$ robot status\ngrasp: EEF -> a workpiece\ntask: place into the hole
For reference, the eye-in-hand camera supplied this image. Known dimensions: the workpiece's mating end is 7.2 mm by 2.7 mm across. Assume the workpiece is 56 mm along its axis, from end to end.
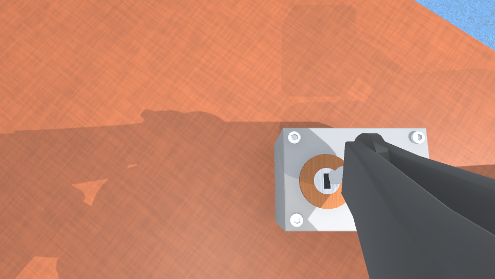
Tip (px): (331, 176)
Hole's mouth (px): (326, 181)
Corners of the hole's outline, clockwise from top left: (323, 173), (329, 173), (330, 188), (324, 188)
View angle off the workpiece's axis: 16 degrees
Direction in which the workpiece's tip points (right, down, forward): [0.00, 0.18, 0.98]

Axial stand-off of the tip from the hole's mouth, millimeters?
Unclear when looking along the axis: about 6 to 23 mm. A look from the side would help.
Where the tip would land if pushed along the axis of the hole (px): (326, 177)
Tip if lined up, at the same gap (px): (332, 180)

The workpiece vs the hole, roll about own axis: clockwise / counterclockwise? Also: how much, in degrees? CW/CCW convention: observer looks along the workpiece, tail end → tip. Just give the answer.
0 degrees

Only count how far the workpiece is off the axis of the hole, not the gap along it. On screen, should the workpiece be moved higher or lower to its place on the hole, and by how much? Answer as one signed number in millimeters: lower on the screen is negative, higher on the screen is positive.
-2 mm

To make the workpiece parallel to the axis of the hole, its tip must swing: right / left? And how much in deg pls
0 degrees
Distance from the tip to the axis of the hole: 2 mm
